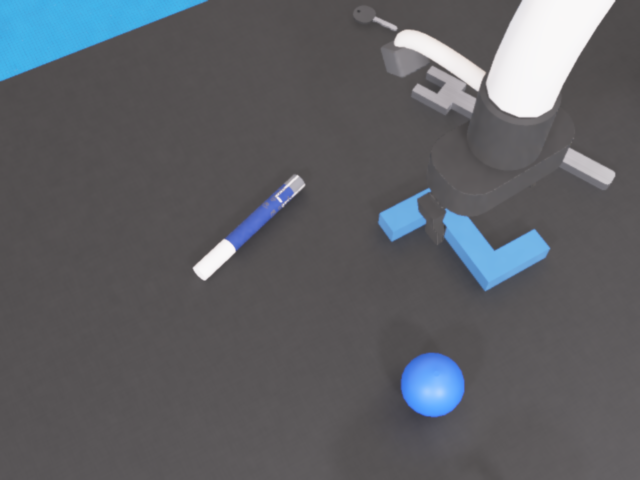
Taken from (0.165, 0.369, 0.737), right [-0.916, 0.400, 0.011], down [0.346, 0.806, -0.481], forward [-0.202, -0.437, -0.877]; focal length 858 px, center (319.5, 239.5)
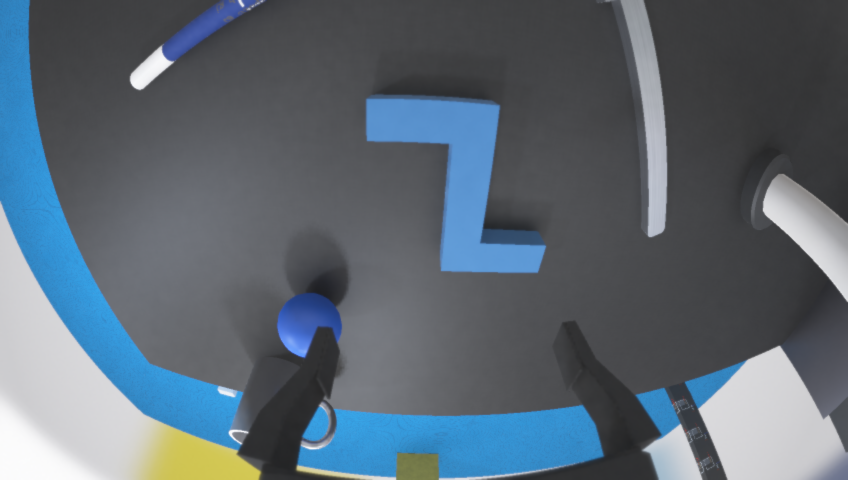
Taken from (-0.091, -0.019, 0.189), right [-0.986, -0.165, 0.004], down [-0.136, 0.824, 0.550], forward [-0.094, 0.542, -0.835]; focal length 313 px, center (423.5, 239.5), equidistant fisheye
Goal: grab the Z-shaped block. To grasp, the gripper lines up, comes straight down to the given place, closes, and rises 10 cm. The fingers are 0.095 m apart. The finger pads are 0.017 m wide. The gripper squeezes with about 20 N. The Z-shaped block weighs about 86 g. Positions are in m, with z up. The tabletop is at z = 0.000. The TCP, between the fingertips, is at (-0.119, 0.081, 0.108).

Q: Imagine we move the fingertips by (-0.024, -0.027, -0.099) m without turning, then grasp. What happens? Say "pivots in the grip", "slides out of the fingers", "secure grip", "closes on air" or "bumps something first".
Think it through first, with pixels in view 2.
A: Open fingertips: (409, 190) and (552, 191)
Their height above the table: 0.009 m
Way in: clear.
The fingers overlap it by 0.010 m from their tips.
Width at the pads: 0.023 m
Once gripped, the pads press on it head-on.
Weight: about 86 g
Center of mass: (465, 191), 0.001 m horizontally from the middle of where it's gripped
The pads can hold that.
Answer: secure grip
